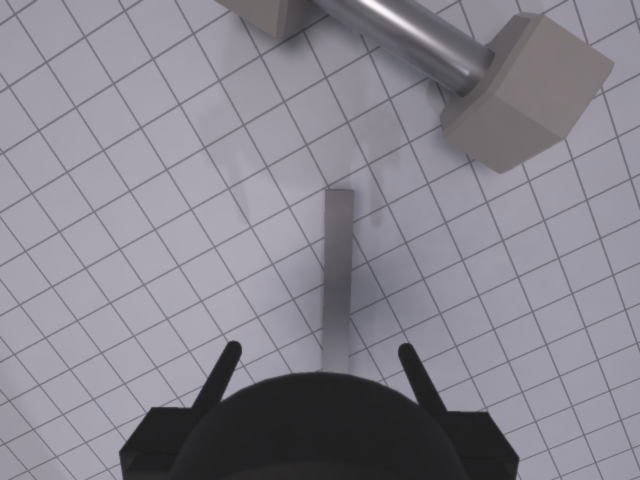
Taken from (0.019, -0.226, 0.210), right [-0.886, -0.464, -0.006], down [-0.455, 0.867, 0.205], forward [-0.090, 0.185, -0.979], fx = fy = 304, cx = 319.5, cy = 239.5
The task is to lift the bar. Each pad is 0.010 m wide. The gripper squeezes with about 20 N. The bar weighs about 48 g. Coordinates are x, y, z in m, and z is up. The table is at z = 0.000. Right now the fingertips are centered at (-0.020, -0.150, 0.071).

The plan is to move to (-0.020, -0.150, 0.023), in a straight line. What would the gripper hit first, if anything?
Nothing

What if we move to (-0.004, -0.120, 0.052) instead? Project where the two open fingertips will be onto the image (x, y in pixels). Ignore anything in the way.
(205, 358) and (339, 360)

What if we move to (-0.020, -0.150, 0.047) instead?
(253, 325) and (387, 327)

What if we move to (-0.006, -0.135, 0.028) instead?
(231, 320) and (351, 322)

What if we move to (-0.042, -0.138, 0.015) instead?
(285, 330) and (397, 331)

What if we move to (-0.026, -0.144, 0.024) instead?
(264, 319) and (383, 320)

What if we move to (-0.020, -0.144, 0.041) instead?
(251, 328) and (380, 329)

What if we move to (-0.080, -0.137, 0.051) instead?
(334, 388) and (466, 390)

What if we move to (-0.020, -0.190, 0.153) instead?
(224, 408) and (587, 413)
